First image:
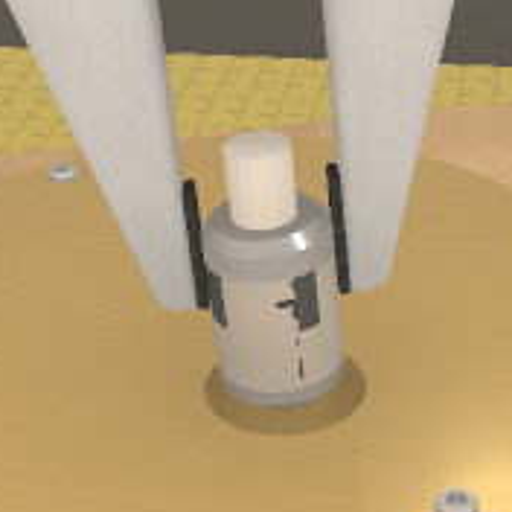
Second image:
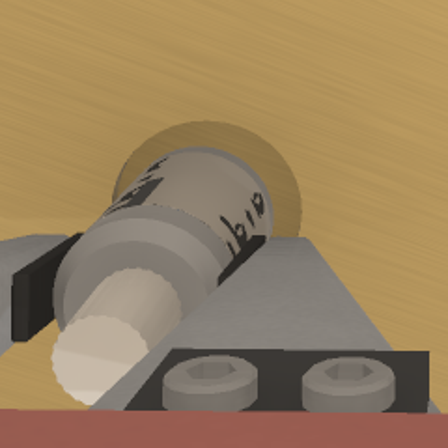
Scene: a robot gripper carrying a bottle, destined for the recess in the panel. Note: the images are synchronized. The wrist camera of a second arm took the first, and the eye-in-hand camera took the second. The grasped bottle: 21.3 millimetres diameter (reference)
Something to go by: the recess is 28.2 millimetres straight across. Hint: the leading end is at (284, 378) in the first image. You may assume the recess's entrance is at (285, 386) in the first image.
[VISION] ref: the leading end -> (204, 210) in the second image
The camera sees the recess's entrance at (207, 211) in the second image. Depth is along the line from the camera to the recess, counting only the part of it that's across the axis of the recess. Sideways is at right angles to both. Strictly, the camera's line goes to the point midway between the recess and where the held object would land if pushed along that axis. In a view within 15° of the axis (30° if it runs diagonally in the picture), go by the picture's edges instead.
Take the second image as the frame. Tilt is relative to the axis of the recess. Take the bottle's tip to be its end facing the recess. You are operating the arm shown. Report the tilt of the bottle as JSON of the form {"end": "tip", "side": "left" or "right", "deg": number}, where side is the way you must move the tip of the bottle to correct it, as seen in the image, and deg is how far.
{"end": "tip", "side": "left", "deg": 4}
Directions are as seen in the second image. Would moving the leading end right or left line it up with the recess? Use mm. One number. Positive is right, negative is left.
0
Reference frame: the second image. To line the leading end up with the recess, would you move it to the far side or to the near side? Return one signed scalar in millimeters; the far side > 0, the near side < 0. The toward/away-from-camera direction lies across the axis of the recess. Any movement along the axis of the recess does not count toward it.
0
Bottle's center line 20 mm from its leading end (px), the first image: (272, 280)
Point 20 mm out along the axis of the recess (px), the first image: (282, 287)
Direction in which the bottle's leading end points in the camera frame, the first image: [0.10, 0.82, 0.57]
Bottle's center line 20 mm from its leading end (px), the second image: (166, 266)
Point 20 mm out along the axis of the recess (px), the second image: (180, 266)
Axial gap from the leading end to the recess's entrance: 1 mm
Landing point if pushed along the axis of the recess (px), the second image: (206, 207)
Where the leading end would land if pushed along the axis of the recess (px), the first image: (284, 384)
